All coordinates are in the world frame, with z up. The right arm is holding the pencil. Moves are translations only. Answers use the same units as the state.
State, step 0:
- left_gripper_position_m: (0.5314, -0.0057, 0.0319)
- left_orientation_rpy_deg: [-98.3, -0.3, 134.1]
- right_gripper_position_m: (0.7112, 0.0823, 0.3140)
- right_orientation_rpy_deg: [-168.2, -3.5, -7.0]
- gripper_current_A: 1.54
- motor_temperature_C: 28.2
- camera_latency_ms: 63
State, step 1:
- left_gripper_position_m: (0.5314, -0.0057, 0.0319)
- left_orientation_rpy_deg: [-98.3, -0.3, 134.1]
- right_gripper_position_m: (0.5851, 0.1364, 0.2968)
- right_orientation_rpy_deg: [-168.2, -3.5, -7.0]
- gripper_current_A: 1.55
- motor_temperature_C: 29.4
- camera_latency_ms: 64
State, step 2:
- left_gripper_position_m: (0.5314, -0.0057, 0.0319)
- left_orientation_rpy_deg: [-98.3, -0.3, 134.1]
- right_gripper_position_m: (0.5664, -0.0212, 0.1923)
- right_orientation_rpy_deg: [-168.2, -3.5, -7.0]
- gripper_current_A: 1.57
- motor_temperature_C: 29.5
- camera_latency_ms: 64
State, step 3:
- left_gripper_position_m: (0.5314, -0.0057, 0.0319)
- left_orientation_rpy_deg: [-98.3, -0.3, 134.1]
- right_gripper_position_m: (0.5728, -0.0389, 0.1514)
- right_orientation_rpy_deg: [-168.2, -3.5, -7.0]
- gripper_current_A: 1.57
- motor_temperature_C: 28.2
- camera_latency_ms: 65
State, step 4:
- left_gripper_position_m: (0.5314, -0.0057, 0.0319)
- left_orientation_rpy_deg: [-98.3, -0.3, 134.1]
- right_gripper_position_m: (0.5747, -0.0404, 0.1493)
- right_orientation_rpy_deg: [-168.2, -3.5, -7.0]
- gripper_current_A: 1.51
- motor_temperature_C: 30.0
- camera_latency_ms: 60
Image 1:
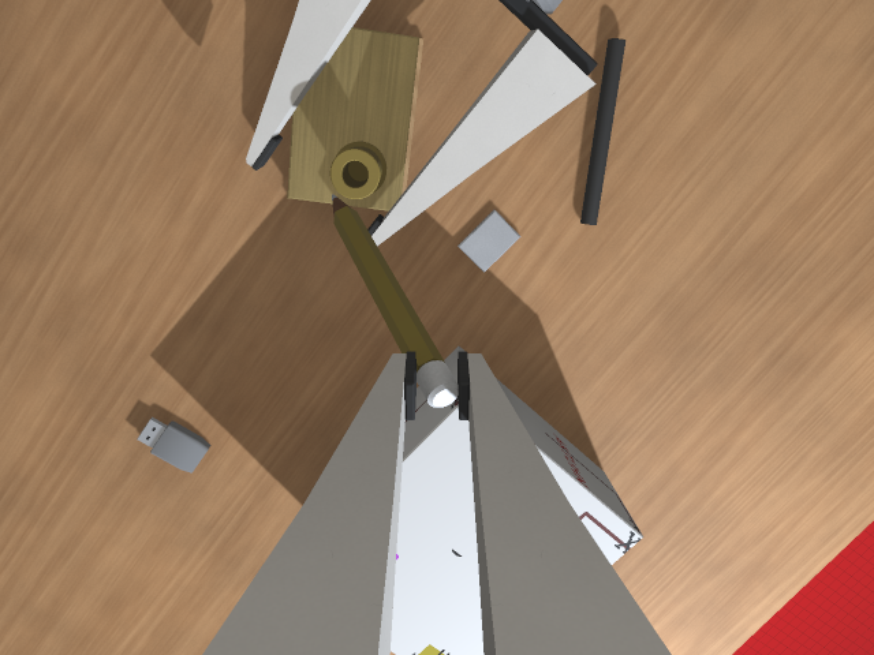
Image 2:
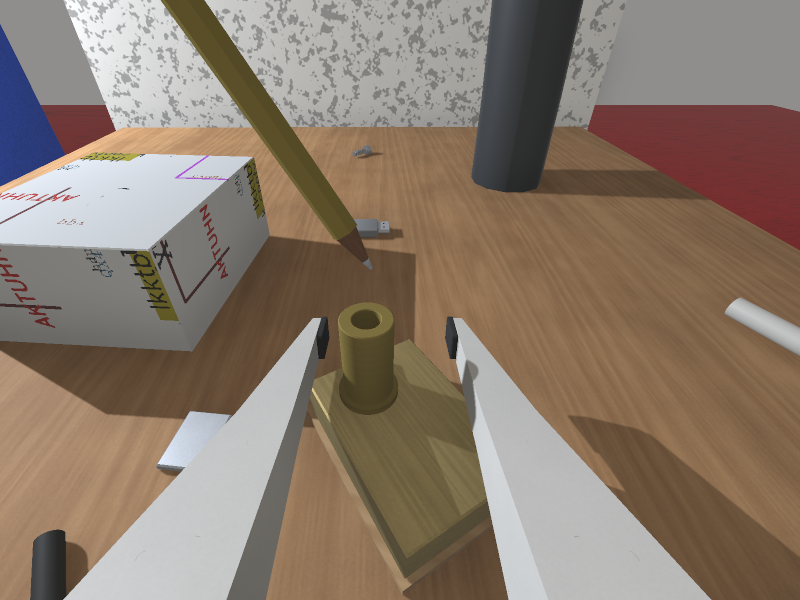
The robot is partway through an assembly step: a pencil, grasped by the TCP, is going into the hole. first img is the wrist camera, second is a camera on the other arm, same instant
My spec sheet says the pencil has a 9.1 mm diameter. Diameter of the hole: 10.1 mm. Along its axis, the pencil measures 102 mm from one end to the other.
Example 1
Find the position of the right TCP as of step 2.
(0.5664, -0.0212, 0.1923)
